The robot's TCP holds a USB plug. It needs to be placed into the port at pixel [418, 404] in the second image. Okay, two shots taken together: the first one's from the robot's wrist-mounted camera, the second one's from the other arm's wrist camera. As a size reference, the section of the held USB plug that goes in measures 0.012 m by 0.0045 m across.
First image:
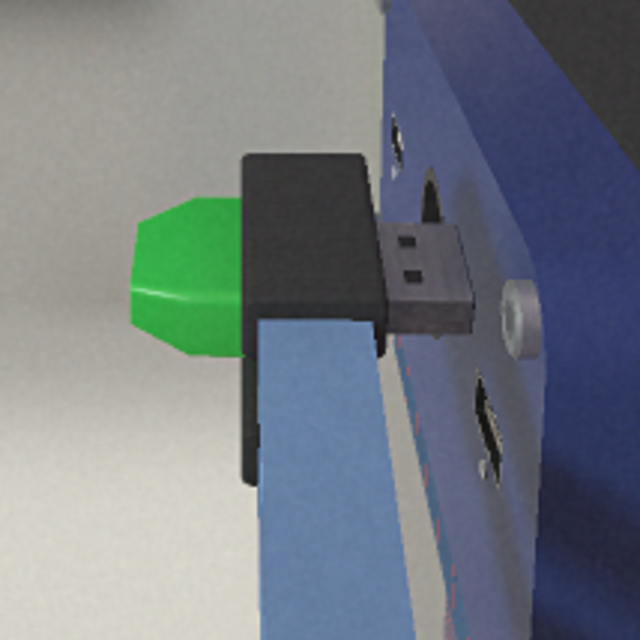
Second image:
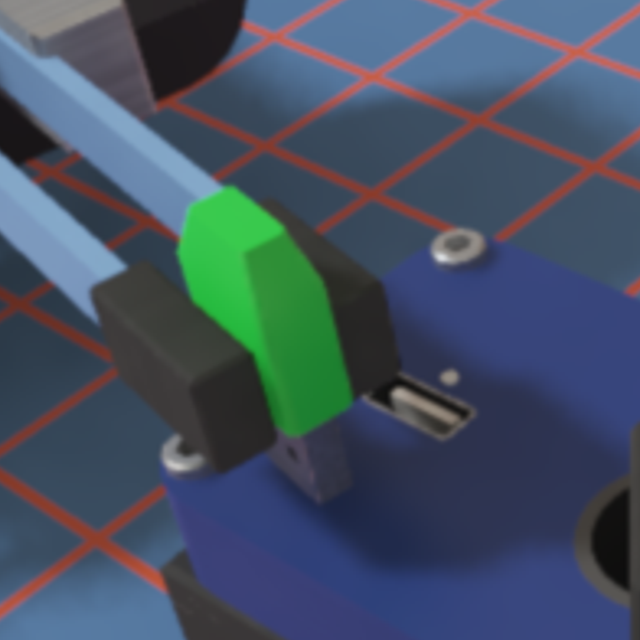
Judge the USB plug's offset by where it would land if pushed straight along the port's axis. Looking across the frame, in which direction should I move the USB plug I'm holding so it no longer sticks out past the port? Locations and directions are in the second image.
To the right.

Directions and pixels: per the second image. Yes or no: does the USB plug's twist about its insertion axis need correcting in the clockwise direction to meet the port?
No

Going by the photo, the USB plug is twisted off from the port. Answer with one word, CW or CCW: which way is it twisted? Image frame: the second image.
CW

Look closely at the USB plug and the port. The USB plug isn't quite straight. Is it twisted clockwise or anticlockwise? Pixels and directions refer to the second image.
clockwise

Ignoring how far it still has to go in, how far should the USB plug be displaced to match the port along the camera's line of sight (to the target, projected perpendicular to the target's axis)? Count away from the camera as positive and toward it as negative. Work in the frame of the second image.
+10.0 mm

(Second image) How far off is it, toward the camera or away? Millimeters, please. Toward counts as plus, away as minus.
+10.0 mm

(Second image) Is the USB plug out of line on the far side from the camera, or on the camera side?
On the camera side, 10.0 mm.
